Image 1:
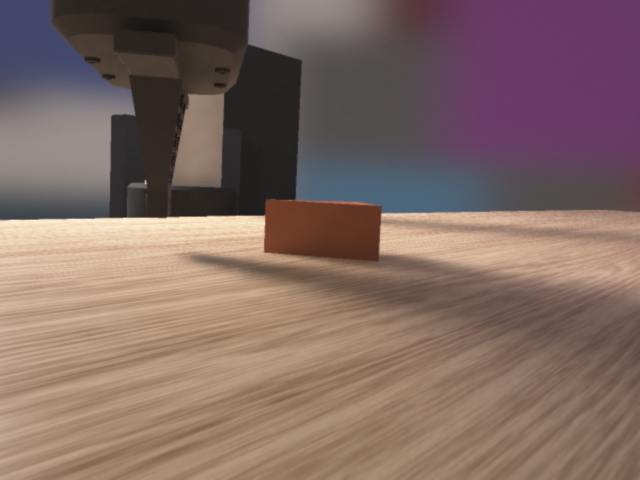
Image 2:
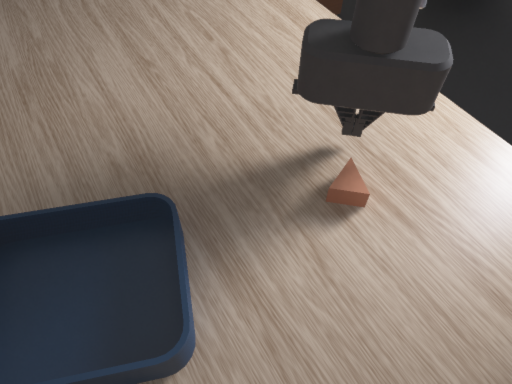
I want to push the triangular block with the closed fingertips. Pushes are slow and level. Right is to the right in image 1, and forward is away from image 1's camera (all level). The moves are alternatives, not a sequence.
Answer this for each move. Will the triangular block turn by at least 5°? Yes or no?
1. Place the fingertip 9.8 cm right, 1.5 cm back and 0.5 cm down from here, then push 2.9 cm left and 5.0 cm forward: Yes
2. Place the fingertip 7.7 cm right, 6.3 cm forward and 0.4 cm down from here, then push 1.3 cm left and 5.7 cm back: Yes
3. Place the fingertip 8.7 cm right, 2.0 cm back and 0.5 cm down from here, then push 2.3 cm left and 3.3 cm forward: Yes
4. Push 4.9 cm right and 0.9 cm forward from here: No
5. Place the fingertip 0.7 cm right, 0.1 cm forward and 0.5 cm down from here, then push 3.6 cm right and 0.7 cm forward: No
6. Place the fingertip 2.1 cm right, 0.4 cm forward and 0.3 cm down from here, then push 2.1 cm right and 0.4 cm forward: No
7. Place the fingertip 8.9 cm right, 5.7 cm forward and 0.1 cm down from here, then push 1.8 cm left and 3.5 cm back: No
